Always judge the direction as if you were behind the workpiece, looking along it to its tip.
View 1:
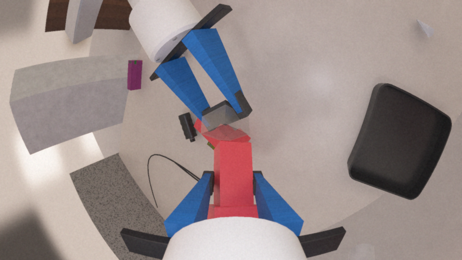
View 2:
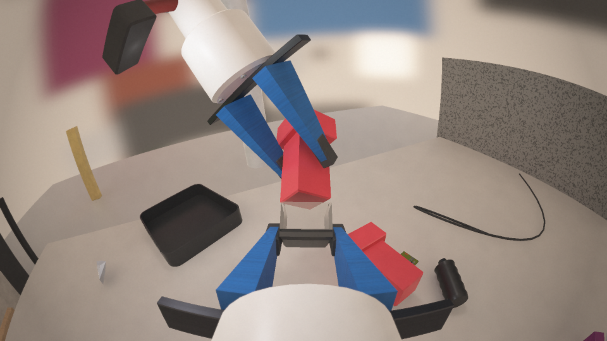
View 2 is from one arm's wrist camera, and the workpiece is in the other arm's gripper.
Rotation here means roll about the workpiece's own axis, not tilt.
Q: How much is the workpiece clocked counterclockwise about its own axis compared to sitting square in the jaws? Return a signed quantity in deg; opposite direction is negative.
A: -16
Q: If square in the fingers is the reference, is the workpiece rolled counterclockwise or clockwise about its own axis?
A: clockwise
